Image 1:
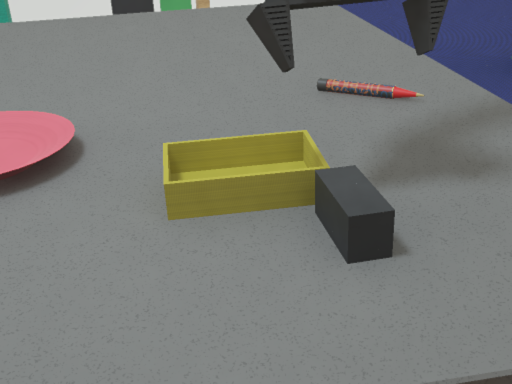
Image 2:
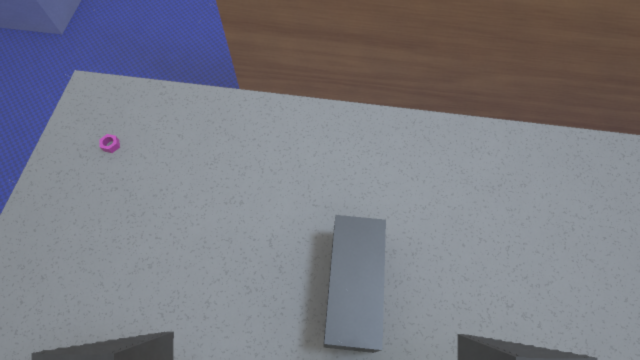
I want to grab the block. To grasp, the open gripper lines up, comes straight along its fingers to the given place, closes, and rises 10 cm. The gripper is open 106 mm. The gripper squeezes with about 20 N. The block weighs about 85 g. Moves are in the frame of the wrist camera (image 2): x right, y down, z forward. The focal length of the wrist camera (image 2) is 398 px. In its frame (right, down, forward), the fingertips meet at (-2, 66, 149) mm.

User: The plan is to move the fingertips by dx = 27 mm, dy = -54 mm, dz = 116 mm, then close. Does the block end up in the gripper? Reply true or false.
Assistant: false
